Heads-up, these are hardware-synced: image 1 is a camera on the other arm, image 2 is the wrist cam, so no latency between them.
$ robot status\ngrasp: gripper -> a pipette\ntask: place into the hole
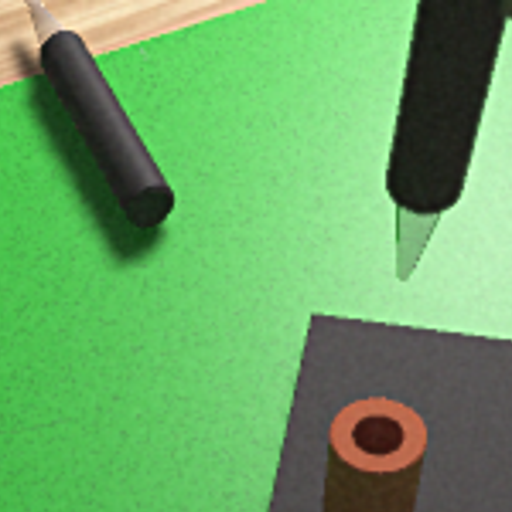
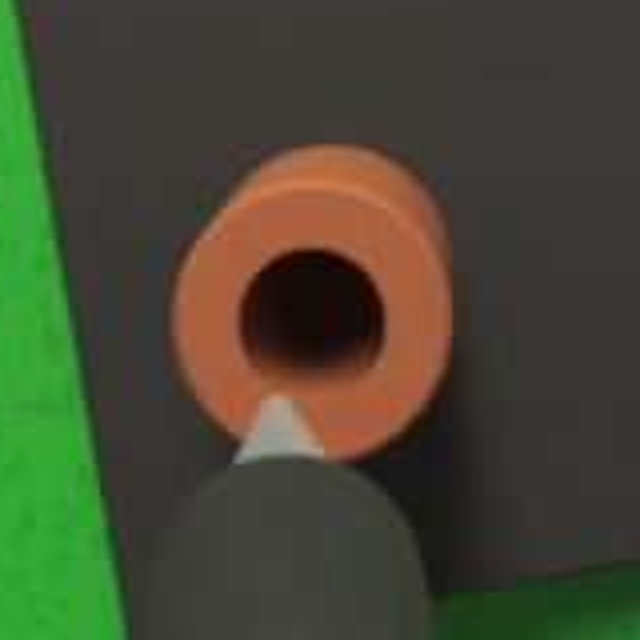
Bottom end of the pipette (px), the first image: [403, 277]
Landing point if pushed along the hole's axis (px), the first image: [381, 431]
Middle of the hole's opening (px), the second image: [312, 323]
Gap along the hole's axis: 37.8 mm
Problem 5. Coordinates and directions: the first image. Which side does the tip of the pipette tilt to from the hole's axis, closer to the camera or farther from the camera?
Farther
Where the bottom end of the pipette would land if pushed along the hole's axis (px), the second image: [315, 306]
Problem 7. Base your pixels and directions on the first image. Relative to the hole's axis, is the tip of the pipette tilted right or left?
Left
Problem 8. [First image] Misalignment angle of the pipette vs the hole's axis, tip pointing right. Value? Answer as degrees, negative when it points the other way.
-3
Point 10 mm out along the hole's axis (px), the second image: [303, 347]
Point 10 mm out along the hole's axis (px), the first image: [383, 398]
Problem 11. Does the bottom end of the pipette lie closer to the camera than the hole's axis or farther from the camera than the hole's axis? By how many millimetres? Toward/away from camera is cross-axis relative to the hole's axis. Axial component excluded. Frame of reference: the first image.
Farther, 1.0 mm
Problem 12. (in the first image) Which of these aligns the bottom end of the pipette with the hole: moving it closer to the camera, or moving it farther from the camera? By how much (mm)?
Closer, 1.0 mm
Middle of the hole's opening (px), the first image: [378, 435]
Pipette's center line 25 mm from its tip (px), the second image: [288, 608]
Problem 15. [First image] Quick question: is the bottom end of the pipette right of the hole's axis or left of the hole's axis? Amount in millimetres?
Right, 0.5 mm
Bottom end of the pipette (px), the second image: [278, 412]
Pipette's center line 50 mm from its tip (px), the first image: [455, 42]
